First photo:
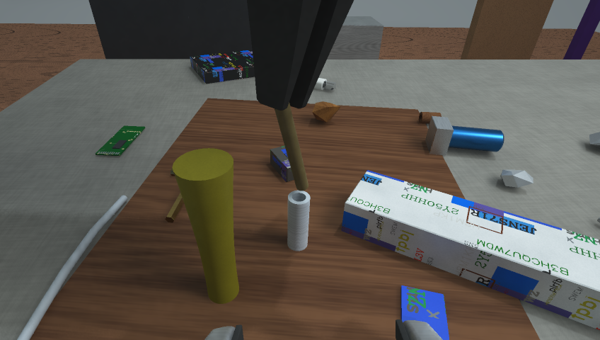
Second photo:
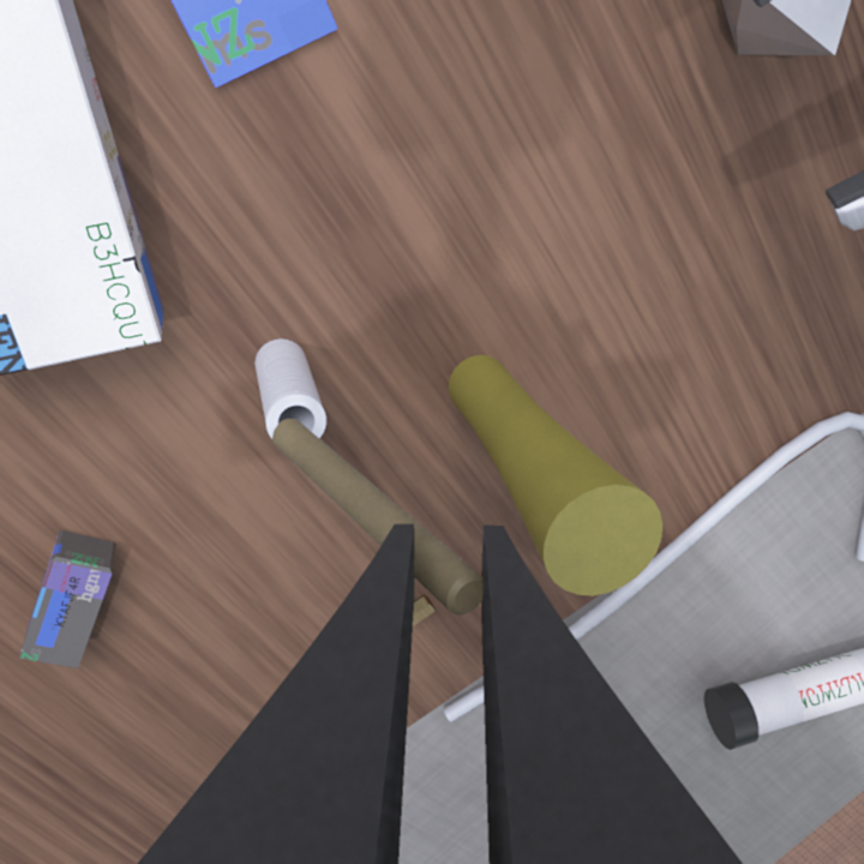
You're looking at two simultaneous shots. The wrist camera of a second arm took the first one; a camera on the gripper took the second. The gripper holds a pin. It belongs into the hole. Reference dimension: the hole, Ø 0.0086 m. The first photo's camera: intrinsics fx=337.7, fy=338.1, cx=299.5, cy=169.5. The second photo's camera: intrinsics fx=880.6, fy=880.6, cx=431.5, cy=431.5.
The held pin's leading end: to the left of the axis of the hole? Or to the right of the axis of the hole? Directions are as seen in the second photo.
Left

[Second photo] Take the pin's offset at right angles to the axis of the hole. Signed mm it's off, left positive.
2.7 mm

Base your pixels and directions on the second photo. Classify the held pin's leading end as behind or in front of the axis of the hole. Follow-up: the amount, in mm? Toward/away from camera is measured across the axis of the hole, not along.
In front, 0.8 mm

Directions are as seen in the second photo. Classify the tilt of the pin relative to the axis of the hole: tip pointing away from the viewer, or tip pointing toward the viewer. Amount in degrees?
Toward, 3 degrees

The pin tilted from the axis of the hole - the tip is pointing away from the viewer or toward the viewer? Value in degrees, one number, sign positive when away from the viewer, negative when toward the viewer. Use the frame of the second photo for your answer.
-3

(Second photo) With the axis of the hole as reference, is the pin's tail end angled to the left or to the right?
Right

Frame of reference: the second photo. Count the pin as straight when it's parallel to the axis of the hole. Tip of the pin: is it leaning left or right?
Left.
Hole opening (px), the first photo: [299, 197]
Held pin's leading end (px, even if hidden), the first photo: [302, 186]
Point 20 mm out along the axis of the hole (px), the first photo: [299, 170]
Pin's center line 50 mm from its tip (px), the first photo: [286, 124]
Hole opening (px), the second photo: [296, 422]
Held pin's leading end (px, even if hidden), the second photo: [286, 433]
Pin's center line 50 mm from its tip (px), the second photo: [398, 533]
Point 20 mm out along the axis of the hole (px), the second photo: [306, 459]
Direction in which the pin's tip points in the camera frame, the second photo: [-0.53, -0.36, 0.77]
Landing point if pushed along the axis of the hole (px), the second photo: [284, 421]
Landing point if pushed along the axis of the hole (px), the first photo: [302, 195]

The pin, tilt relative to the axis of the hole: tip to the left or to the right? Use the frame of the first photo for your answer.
Right

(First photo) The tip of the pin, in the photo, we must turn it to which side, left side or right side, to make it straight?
left

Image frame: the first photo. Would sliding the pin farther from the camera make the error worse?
Yes

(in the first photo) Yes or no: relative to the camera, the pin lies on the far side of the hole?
Yes
